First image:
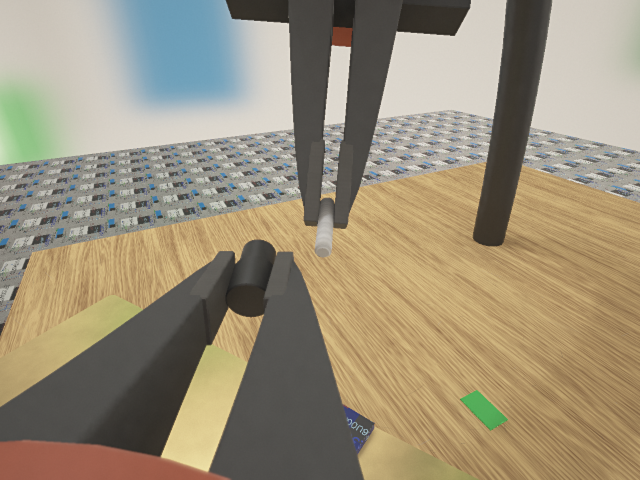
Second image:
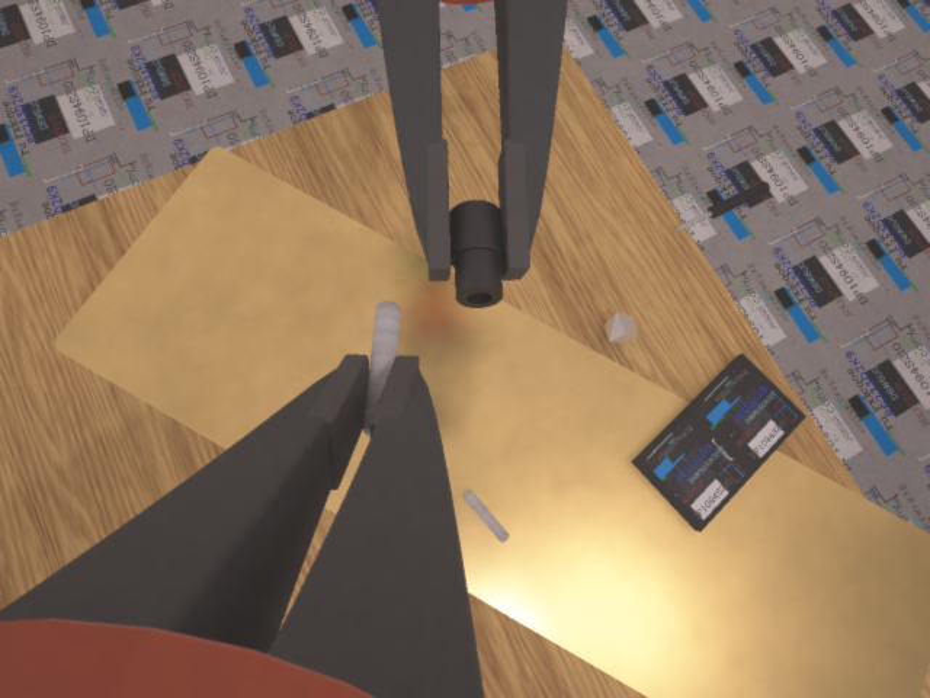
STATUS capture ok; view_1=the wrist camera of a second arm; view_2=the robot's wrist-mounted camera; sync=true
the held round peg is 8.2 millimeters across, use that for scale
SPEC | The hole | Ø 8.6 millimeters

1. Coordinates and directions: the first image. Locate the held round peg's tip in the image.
(322,252)
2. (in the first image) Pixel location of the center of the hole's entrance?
(259,252)
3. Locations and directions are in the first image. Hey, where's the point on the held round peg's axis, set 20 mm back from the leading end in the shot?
(325,227)
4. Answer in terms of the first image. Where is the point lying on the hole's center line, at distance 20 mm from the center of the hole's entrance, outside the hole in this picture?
(264,229)
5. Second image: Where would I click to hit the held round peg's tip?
(388,305)
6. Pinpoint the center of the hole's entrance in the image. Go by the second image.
(479,298)
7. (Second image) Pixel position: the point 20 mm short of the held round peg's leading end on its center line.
(383,360)
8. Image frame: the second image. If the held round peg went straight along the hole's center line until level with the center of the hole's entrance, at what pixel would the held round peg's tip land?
(388,301)
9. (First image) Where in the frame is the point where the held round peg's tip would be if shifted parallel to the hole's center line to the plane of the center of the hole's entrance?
(322,254)
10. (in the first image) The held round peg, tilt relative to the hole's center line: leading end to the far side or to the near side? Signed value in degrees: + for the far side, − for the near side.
+4.4
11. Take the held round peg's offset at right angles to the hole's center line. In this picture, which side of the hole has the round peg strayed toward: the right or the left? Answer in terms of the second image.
It has strayed toward the left.
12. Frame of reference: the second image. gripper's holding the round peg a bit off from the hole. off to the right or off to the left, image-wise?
to the left
